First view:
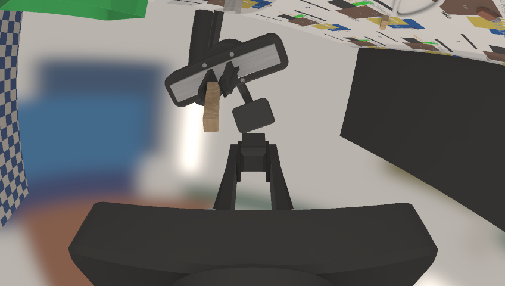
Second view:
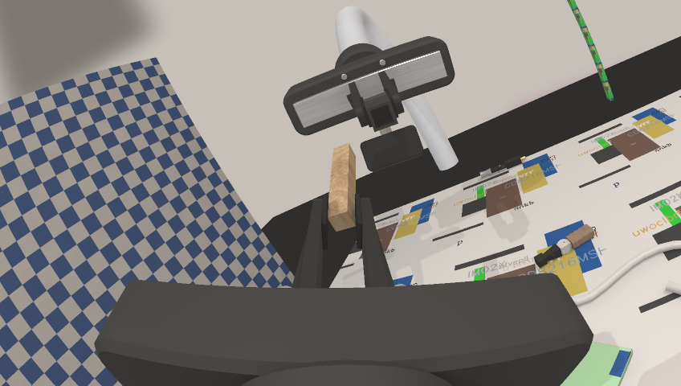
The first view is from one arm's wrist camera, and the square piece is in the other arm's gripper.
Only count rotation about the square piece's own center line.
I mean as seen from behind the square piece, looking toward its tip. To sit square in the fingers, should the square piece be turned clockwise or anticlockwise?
clockwise
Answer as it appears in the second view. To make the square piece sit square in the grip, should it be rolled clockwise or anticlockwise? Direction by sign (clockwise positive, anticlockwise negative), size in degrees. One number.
23
